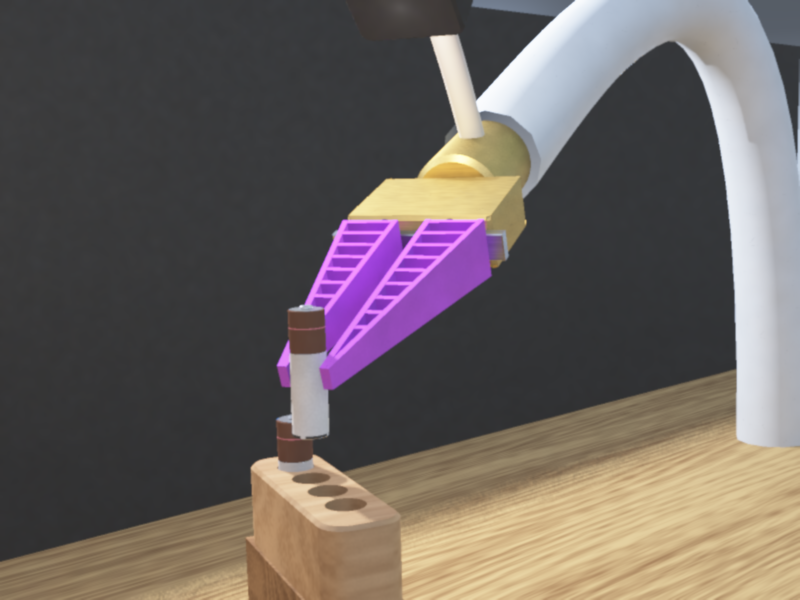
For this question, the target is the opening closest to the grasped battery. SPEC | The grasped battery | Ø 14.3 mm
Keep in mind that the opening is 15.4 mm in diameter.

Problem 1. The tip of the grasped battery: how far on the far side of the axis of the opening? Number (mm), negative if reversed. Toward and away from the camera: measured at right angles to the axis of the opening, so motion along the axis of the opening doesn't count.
-0.4

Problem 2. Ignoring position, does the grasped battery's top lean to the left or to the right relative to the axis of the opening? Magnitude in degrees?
0°
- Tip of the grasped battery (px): x=311, y=435
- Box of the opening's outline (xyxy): [291, 472, 330, 484]
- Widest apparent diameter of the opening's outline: 39 px
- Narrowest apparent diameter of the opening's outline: 11 px
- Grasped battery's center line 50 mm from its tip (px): x=306, y=308
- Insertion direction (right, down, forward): [0.03, 0.99, 0.12]
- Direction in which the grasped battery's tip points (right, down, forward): [0.03, 0.99, 0.12]
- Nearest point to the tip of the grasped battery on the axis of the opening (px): x=309, y=435
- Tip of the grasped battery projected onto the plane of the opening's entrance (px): x=312, y=478
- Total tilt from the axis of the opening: 0°
